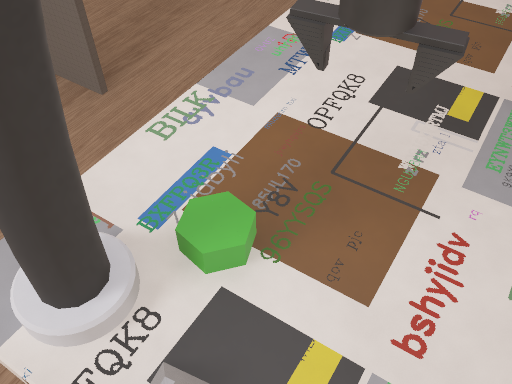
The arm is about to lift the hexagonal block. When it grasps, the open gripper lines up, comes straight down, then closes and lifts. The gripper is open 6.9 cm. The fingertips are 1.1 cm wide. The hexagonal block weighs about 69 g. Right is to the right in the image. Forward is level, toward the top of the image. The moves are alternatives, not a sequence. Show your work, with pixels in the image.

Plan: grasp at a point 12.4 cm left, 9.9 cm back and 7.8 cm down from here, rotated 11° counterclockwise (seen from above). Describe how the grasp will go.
Open fingertips: (175, 223) and (257, 239)
Their height above the table: 1.5 cm
Way in: clear.
The fingers overlap it by 1.2 cm from their tips.
Width at the pads: 5.5 cm
Once gripped, the pads press on it head-on.
Weight: about 69 g
Center of mass: (217, 231), 0.1 cm horizontally from the middle of where it's gripped
The pads can hold that.
Answer: It's held firmly, and lifts cleanly.

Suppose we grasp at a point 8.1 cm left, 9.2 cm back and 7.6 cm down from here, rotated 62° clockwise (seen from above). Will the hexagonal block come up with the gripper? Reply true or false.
Open fingertips: (266, 192) and (271, 258)
Their height above the table: 1.7 cm
Way in: clear.
Between the pads: nothing. They close 0.5 cm to the side of it.
Answer: false

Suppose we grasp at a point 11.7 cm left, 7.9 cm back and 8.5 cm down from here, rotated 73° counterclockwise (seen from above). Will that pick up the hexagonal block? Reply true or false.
Open fingertips: (194, 241) and (253, 195)
Their height above the table: 0.8 cm
Way in: a finger hits the hexagonal block at (187, 223).
Answer: false

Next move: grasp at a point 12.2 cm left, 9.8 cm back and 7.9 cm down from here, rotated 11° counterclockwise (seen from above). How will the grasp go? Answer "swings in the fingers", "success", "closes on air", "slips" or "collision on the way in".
Open fingertips: (177, 222) and (258, 239)
Their height above the table: 1.5 cm
Way in: clear.
The fingers overlap it by 1.3 cm from their tips.
Width at the pads: 5.6 cm
Once gripped, the pads press on it head-on.
Weight: about 69 g
Center of mass: (217, 231), 0.0 cm horizontally from the middle of where it's gripped
The pads can hold that.
Answer: success

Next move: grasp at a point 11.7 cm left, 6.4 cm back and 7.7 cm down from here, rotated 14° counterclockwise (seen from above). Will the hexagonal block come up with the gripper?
Open fingertips: (186, 192) and (264, 203)
Their height above the table: 1.6 cm
Way in: clear.
The fingers overlap it by 1.1 cm from their tips.
They meet a corner or a slope.
That's too steep for friction to hold.
Answer: No.

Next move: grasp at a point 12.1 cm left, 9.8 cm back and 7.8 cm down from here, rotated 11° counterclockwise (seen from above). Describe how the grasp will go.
Open fingertips: (178, 222) and (260, 238)
Their height above the table: 1.5 cm
Way in: clear.
The fingers overlap it by 1.2 cm from their tips.
Width at the pads: 5.5 cm
Once gripped, the pads press on it head-on.
Weight: about 69 g
Center of mass: (217, 231), 0.0 cm horizontally from the middle of where it's gripped
The pads can hold that.
Answer: It's held firmly, and lifts cleanly.
